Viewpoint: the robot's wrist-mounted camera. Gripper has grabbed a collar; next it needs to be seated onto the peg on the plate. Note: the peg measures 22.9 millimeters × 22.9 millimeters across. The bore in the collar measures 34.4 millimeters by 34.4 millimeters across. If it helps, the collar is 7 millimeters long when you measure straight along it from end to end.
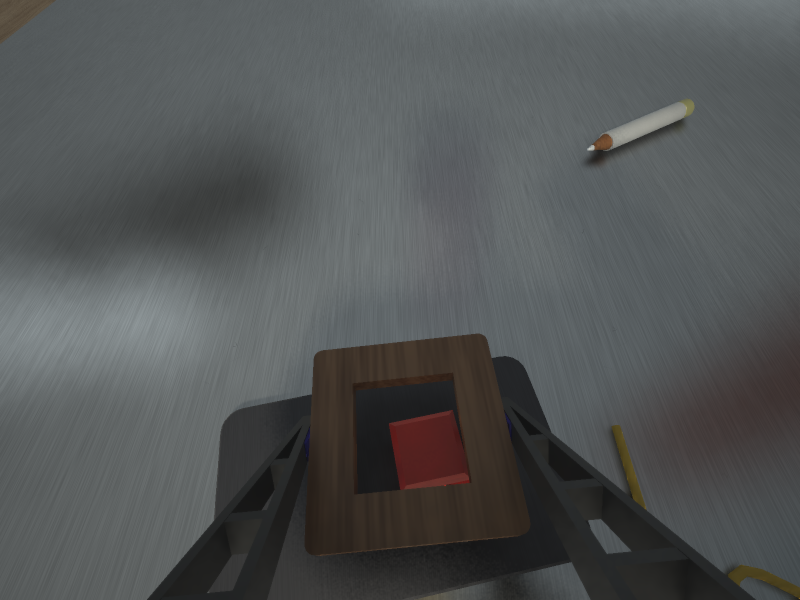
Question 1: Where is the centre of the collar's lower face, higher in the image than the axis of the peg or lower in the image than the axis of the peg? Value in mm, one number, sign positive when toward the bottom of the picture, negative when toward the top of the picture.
-3.6
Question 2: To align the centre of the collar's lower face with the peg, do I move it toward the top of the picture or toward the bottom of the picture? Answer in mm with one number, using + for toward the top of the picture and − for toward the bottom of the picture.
-3.6
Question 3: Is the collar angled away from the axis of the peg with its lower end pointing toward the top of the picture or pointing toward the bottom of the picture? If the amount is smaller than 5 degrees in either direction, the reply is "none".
none
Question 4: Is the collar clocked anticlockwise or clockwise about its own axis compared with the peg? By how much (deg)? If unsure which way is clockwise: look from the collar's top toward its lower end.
Clockwise, 6 degrees
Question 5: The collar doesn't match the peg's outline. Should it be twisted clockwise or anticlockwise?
anticlockwise
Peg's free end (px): (428, 448)
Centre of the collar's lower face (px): (408, 434)
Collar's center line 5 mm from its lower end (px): (407, 430)
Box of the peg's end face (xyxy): [395, 414, 464, 485]
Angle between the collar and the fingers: 48 degrees
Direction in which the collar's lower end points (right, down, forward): [0.08, 0.56, 0.82]
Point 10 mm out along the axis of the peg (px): (428, 440)
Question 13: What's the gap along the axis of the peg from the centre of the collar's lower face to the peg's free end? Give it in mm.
Hard to tell from nearly end-on: about 1 to 16 mm. A look from the side would help.
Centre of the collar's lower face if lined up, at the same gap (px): (428, 445)
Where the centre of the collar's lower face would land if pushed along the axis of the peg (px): (408, 437)
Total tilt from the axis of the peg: 1 degree
